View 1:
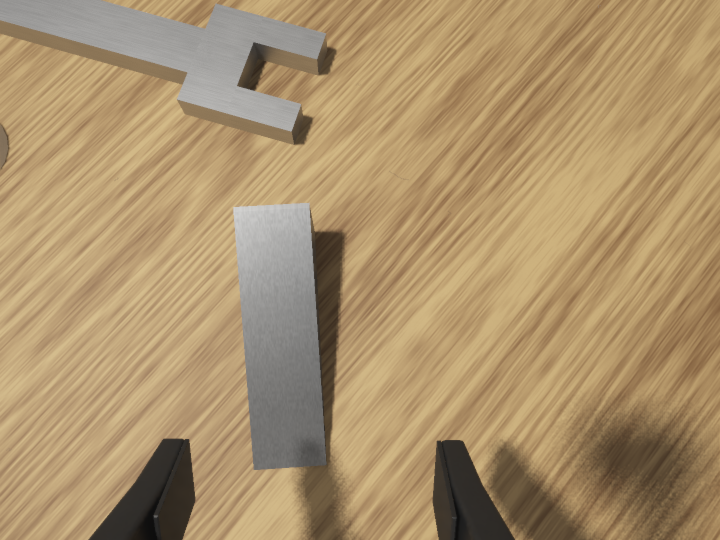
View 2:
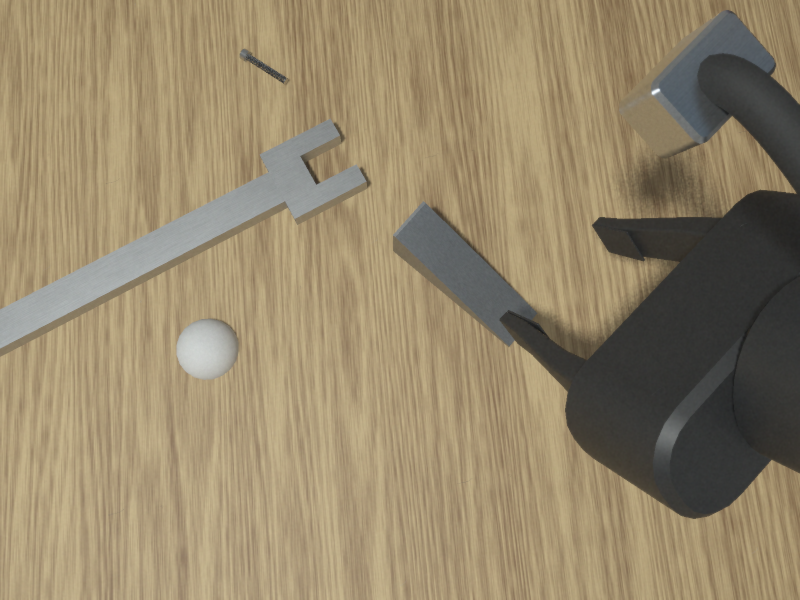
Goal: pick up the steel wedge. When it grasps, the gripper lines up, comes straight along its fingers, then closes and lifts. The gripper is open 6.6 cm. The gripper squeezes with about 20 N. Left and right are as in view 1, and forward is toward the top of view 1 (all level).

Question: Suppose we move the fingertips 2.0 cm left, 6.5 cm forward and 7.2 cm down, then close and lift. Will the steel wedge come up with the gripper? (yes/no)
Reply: yes

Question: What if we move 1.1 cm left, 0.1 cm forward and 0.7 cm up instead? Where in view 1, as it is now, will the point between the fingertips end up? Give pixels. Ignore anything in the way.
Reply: (269, 467)

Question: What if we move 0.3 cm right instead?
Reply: (323, 470)

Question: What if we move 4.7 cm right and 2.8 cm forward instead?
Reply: (480, 366)

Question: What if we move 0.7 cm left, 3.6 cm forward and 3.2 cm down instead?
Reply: (299, 352)
